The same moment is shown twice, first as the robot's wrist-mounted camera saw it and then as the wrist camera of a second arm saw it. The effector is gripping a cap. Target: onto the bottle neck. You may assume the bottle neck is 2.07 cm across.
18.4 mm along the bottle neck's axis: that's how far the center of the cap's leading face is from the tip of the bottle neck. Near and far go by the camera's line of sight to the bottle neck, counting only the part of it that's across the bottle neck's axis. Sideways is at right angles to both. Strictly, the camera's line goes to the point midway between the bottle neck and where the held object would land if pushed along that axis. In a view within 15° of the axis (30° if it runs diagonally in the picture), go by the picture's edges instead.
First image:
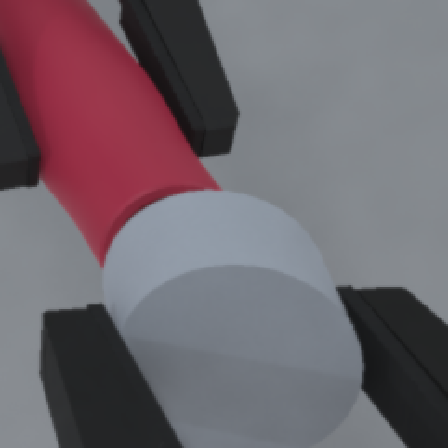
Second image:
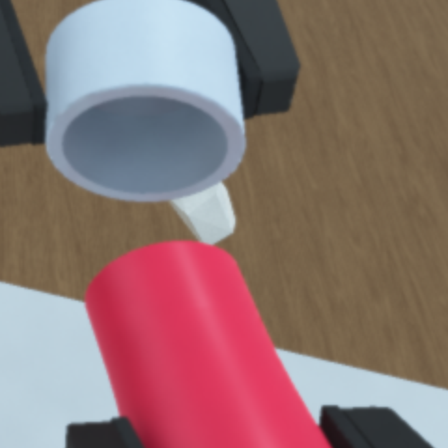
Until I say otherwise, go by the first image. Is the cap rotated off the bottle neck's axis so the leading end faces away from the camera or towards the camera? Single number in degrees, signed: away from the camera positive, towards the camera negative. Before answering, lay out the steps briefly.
Leading end at (212, 282)
10 mm back along its center line: (226, 328)
If it were straight, that would be at (247, 332)
The difference has a component of 11.7 px towards the camera
At about 6.61 px/mm, that's 11.7 / 6.61 = 1.8 mm
Its back end leans asin(1.8 / 10) = 10° that way, so its leading end points away from the camera
Final answer: 10

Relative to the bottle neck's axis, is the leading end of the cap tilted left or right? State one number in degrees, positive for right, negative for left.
11

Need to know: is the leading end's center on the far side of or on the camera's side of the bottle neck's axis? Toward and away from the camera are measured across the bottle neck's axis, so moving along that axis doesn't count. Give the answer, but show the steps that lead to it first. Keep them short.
The first image: leading end at (212, 282), bottle neck at (172, 245)
The second image: leading end at (143, 146), bottle neck at (160, 286)
Let g be the gap along the axis, d the offset away from the first image's camera, and s the offset to the right in the first image
s ≈ 1.6 mm
In the first image it looks 6.1 mm out along the axis: 0.65 g + 0.76 d = 6.1
In the second image it looks 18.9 mm out along the axis: 0.84 g - 0.35 d + 0.41 s = 18.9
Solving: g = 18.5 mm, d = -7.8 mm
Final answer: Camera's side
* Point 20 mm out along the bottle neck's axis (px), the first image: (234, 336)
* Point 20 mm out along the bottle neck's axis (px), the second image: (116, 174)
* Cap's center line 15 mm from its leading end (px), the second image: (139, 67)
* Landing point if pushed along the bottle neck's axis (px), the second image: (186, 250)
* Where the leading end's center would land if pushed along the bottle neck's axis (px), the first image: (157, 202)

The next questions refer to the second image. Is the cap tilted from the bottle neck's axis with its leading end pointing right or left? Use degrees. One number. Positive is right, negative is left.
-15

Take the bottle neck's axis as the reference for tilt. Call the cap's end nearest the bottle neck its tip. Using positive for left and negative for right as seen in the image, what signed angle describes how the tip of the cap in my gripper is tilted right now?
15°
